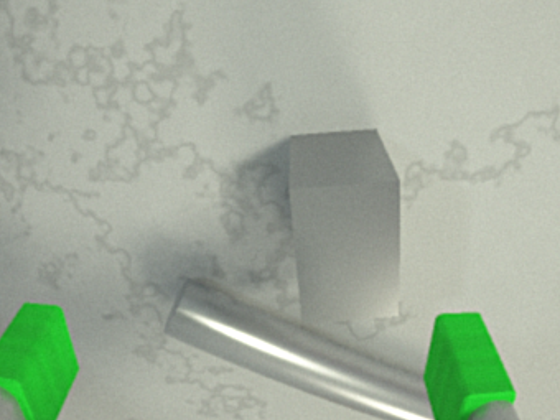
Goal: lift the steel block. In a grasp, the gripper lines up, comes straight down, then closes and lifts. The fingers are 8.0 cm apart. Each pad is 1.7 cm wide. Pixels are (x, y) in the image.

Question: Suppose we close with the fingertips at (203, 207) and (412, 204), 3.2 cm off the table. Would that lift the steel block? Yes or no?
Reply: Yes
